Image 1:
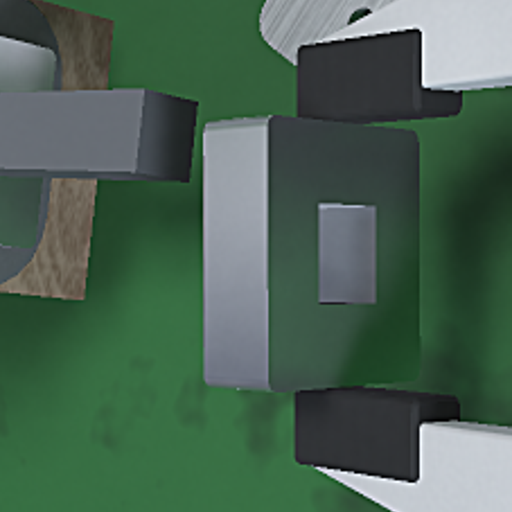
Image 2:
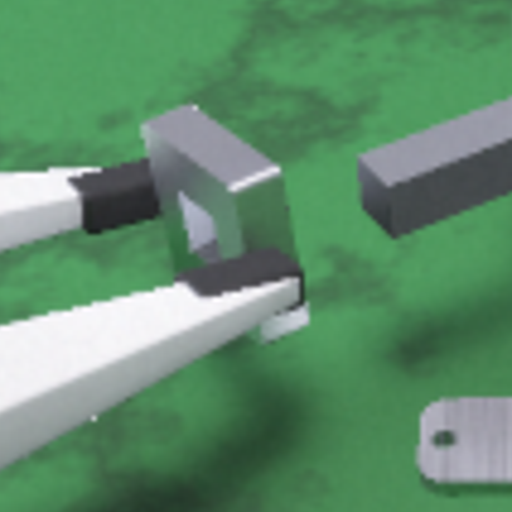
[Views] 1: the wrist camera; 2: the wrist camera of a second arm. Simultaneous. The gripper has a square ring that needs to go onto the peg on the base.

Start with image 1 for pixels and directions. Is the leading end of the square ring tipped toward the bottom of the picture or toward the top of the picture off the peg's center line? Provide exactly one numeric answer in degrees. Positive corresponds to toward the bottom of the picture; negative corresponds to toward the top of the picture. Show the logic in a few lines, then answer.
Leading end at (282, 254)
10 mm back along its center line: (362, 254)
If it were straight, that would be at (361, 260)
The difference has a component of 6.6 px toward the top of the picture
At about 9.52 px/mm, that's 6.6 / 9.52 = 0.7 mm
Its rear end leans asin(0.7 / 10) = 4° that way, so its leading end points toward the bottom of the picture
Answer: 4
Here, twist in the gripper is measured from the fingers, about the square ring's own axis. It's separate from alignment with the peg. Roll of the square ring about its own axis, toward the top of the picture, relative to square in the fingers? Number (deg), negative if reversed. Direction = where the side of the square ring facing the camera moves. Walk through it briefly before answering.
Across its leading end, its midline runs from (281, 128) to (282, 382)
Square in the fingers, that would run from (281, 128) to (282, 382)
So it's rolled about 0°
Answer: 0
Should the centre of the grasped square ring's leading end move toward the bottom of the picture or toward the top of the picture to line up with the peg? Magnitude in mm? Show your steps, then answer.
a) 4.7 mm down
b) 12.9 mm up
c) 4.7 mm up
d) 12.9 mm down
Leading end at (282, 254), peg at (167, 136)
Gap along the axis ≈ 14.8 mm
Pushed straight on, it lands at (177, 247)
Its miss has a component of 110.2 px toward the bottom of the picture
Scale that way ≈ 8.55 px/mm
Offset = 110.2 / 8.55 = 12.9 mm
Answer: b
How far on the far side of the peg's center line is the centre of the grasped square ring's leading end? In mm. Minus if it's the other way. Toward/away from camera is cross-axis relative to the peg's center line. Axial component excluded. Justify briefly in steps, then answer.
Image 1: leading end at (282, 254), peg at (167, 136)
Image 2: leading end at (249, 213), peg at (374, 198)
Let g be the gap along the axis, d the offset away from image 1's camera, and s the offset downward in image 1
s ≈ 12.9 mm
In image 1 it looks 12.6 mm out along the axis: 0.76 g + 0.65 d - 0.03 s = 12.6
In image 2 it looks -4.7 mm across the axis (down is positive): 0.84 d - 0.54 s = -4.7
Solving: g = 14.8 mm, d = 2.7 mm
Answer: 2.7
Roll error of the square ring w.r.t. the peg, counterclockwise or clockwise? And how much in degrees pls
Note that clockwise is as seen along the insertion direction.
5 degrees counterclockwise
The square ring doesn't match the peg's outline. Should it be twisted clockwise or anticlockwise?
clockwise
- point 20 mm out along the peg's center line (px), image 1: (313, 136)
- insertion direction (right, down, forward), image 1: [-0.62, -0.05, 0.78]
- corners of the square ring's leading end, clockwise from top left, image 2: (187, 100), (282, 166), (312, 327), (221, 254)
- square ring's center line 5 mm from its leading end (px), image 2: (221, 226)
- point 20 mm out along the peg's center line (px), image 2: (253, 245)
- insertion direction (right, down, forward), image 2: [0.86, -0.38, 0.34]
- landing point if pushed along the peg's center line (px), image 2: (336, 180)
